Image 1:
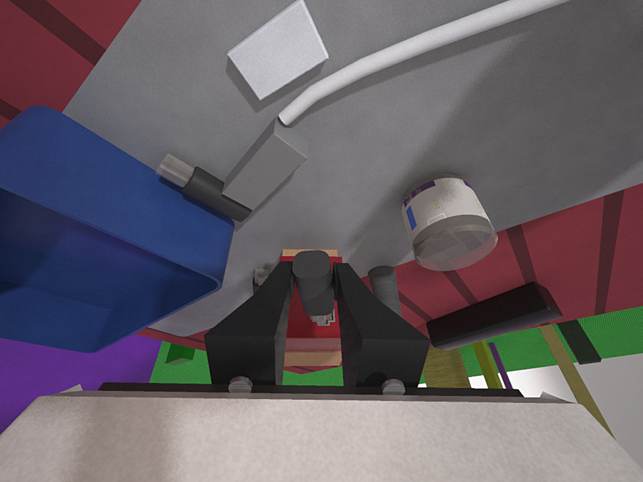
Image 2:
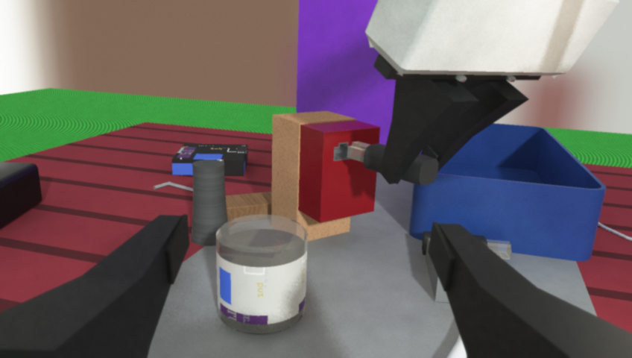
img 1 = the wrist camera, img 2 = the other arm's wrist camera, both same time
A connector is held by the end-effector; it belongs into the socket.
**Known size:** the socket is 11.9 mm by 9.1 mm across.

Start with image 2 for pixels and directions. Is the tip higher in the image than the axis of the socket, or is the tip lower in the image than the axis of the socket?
higher
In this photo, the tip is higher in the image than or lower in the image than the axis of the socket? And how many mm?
higher, 3.5 mm
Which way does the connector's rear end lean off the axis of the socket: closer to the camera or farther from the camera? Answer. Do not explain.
farther
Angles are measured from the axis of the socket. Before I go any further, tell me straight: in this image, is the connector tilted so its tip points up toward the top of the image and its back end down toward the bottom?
No
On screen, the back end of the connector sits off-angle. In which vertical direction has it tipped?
Up
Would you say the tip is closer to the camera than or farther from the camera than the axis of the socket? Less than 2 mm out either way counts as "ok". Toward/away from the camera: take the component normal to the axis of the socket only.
ok
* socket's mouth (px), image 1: (323, 314)
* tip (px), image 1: (321, 314)
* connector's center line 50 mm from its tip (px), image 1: (312, 268)
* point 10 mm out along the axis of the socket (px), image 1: (324, 308)
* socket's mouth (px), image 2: (343, 153)
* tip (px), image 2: (354, 150)
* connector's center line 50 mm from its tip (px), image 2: (422, 170)
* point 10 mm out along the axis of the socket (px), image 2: (353, 156)
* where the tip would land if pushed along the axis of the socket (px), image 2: (345, 147)
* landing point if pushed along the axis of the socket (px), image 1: (320, 319)
